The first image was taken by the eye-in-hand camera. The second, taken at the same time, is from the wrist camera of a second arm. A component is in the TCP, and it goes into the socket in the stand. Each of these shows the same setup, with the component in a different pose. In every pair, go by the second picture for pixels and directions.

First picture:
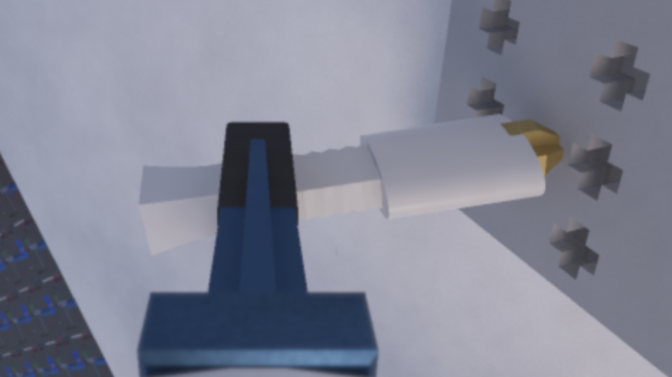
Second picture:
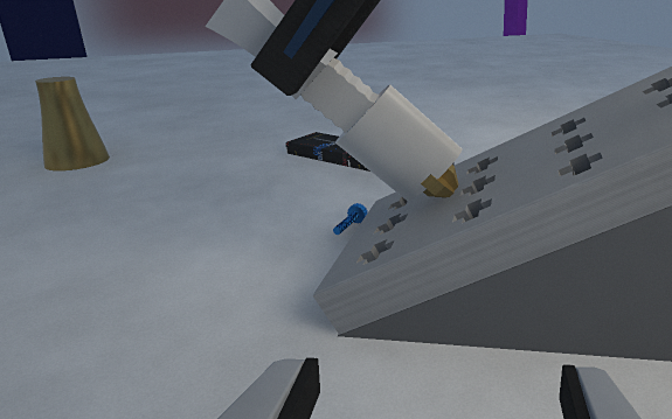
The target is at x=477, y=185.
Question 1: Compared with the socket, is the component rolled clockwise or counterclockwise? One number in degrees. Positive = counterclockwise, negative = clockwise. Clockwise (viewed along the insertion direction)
-2

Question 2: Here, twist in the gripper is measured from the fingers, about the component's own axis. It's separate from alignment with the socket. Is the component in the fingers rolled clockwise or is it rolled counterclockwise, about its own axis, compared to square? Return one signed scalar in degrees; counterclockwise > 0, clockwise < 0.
-6
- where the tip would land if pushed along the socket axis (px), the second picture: x=454, y=194

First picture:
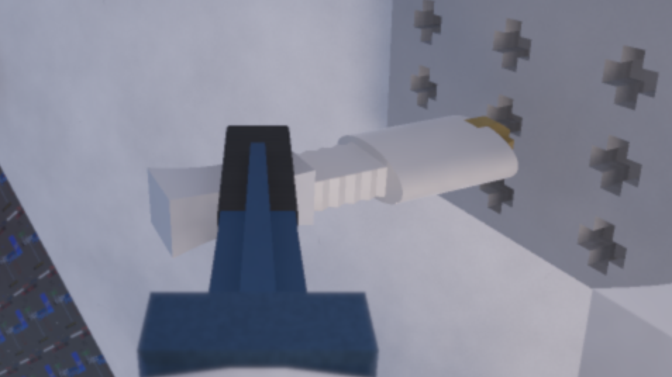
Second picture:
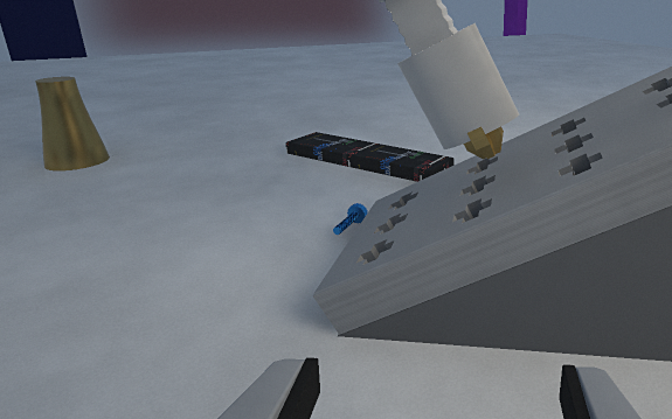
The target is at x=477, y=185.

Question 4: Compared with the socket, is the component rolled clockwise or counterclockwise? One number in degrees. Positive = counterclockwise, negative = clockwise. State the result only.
-3

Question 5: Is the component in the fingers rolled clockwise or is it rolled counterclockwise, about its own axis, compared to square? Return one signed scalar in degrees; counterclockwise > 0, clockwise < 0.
0
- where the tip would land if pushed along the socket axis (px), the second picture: x=503, y=175
